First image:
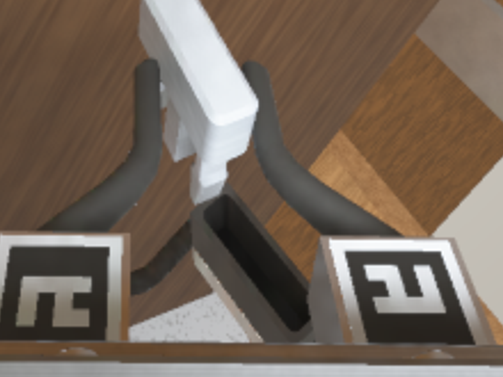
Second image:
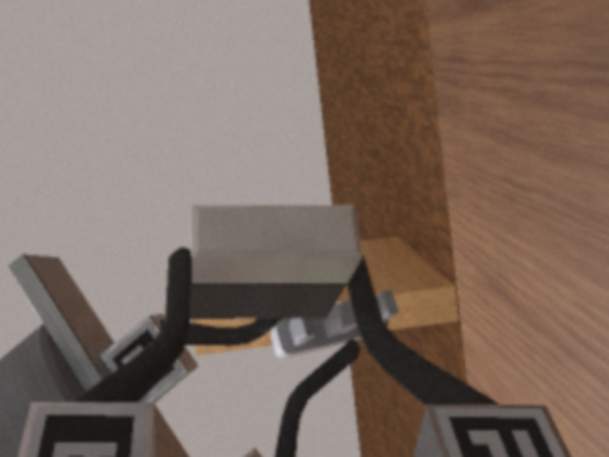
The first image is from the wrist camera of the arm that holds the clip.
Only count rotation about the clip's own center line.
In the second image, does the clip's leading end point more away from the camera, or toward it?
Toward
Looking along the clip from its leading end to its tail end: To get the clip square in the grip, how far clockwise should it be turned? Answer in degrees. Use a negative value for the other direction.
-24
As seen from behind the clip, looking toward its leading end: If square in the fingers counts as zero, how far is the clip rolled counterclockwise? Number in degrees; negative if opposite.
24
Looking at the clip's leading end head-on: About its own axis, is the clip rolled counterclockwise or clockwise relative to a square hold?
Clockwise
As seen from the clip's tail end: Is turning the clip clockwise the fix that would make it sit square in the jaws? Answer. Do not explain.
Yes
